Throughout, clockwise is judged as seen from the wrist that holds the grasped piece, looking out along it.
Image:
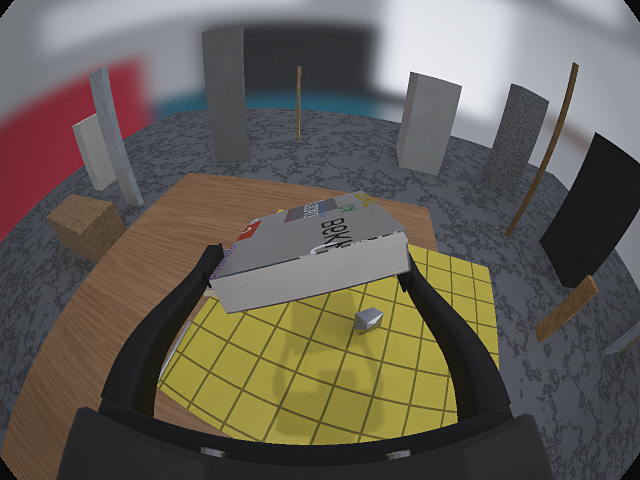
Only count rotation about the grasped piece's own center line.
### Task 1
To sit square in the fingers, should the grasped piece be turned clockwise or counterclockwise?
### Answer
clockwise
